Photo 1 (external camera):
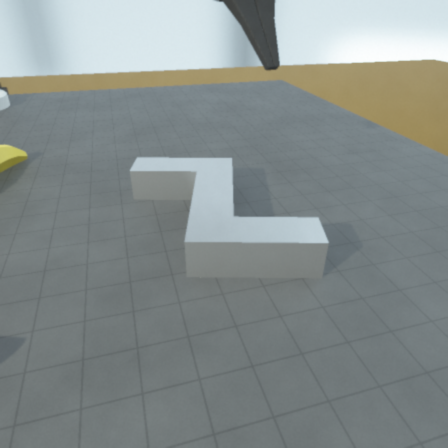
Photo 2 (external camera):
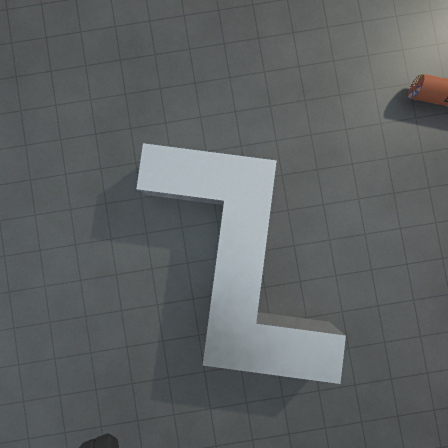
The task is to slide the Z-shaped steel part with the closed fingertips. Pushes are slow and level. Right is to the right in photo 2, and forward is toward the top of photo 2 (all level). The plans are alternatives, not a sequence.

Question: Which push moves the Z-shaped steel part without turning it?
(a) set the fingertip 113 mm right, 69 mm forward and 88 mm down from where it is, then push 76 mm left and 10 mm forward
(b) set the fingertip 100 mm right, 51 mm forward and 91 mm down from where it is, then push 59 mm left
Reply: (b)

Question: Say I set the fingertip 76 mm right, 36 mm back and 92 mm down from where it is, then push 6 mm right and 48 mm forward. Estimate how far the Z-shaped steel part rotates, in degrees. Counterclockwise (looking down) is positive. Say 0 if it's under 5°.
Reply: 10

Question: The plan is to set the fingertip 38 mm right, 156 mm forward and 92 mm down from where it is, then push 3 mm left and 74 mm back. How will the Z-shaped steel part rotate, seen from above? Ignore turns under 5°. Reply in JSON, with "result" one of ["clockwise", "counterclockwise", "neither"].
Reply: {"result": "counterclockwise"}

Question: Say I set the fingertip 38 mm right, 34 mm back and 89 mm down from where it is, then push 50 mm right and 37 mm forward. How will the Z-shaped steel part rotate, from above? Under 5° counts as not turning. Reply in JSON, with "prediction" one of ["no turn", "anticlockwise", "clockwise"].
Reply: {"prediction": "anticlockwise"}

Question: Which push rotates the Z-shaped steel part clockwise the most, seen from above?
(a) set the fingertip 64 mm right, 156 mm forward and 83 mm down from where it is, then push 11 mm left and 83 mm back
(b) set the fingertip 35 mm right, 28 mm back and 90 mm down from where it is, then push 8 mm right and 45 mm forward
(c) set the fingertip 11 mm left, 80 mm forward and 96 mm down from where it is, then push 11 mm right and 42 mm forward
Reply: (c)

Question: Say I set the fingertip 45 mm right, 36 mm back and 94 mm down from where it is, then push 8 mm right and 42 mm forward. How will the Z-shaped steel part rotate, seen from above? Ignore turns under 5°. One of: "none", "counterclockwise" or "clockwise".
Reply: none

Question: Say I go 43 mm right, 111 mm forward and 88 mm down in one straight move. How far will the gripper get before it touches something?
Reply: About 124 mm

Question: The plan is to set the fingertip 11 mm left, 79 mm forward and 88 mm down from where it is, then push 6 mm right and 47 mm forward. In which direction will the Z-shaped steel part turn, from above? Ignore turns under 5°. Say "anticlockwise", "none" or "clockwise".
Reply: clockwise

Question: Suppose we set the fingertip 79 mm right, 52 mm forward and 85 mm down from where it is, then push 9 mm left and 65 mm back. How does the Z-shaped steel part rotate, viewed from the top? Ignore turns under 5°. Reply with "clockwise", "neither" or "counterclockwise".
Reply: clockwise
